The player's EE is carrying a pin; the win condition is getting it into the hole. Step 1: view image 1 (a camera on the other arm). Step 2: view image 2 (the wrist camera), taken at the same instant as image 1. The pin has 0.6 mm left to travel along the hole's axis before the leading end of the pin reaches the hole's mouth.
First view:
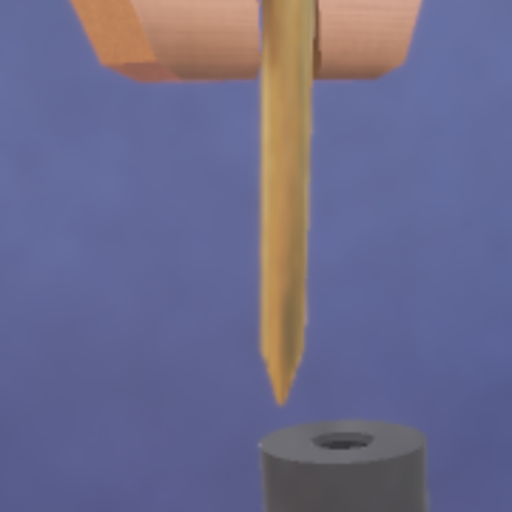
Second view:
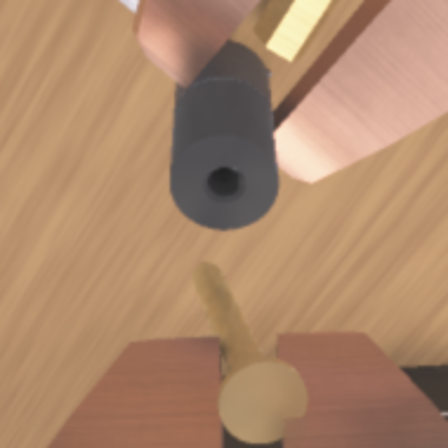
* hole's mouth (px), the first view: [343, 440]
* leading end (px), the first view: [281, 404]
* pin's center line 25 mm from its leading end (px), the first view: [287, 54]
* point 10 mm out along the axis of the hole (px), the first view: [337, 291]
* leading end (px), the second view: [201, 263]
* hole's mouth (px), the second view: [224, 184]
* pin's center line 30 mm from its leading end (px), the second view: [250, 374]
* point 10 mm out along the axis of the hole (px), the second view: [225, 237]
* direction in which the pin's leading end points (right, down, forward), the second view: [-0.23, -0.37, 0.90]
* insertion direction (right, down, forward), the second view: [-0.07, -0.62, 0.78]
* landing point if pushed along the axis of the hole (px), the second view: [201, 260]
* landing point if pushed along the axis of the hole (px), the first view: [281, 412]

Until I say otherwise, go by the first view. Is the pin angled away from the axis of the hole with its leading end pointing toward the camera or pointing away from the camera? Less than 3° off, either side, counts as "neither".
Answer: away

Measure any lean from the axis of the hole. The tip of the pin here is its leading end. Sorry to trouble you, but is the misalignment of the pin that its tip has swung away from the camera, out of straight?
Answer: Yes

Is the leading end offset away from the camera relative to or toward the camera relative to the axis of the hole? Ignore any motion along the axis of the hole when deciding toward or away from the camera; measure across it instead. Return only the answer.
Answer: away

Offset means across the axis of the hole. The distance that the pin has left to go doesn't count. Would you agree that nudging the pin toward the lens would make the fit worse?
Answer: No

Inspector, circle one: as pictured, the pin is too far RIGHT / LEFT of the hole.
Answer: Left

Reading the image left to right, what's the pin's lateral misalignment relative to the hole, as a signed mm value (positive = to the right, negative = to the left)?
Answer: -4.3 mm
